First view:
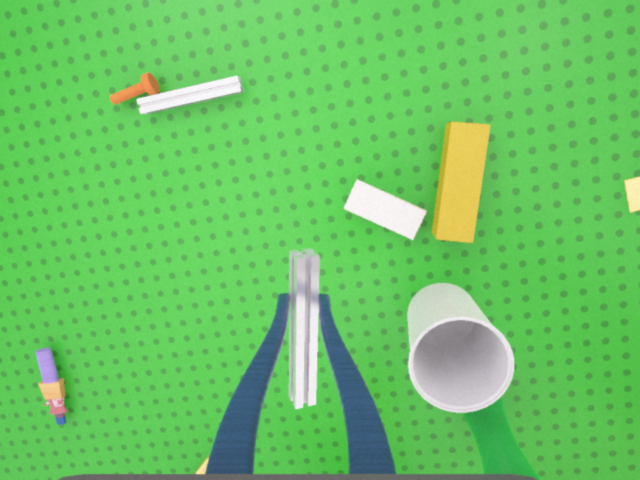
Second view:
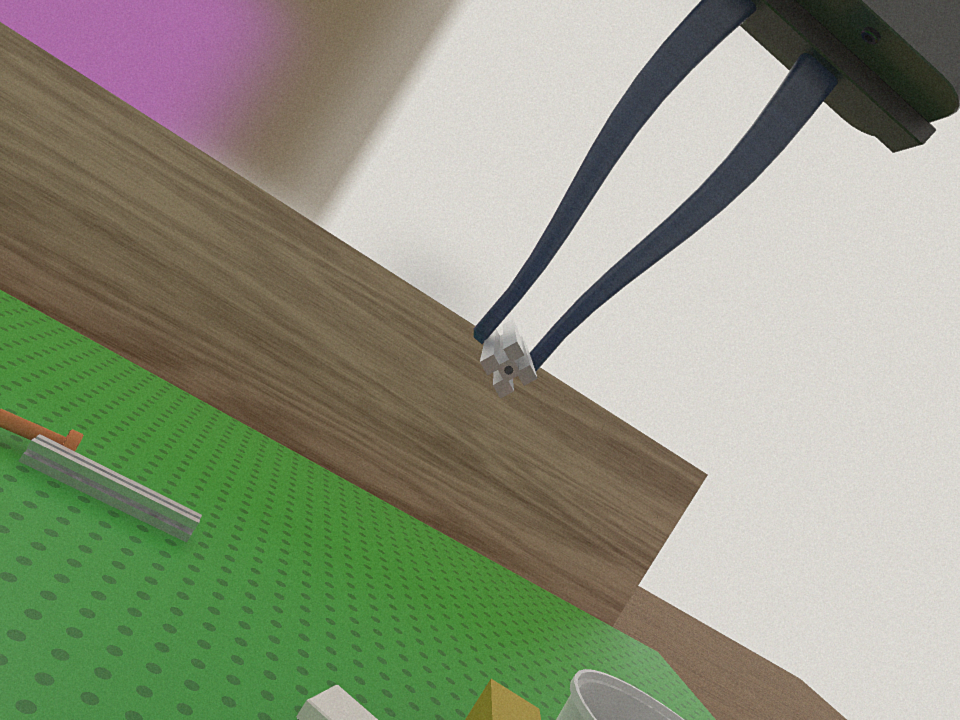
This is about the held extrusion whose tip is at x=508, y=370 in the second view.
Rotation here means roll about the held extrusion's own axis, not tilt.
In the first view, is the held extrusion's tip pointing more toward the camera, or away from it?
Away
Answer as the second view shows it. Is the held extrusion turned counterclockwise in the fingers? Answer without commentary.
No
